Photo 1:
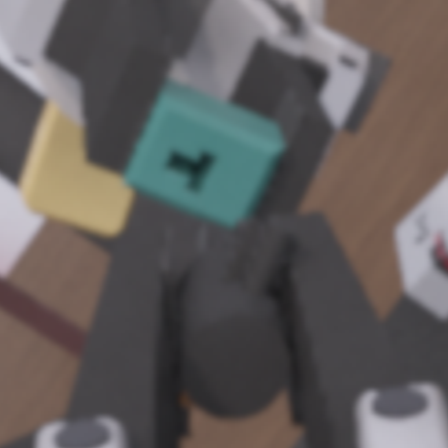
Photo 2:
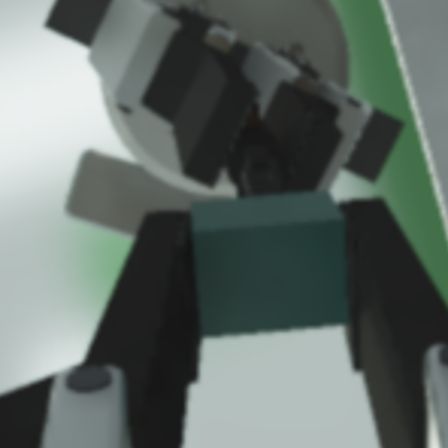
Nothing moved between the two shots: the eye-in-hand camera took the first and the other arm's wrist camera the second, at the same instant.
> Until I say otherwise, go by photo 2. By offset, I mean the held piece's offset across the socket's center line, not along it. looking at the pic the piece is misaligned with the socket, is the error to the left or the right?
to the right
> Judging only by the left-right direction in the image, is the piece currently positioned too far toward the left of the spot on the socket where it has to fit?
No
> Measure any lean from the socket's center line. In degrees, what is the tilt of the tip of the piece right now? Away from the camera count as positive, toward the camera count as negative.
-2°
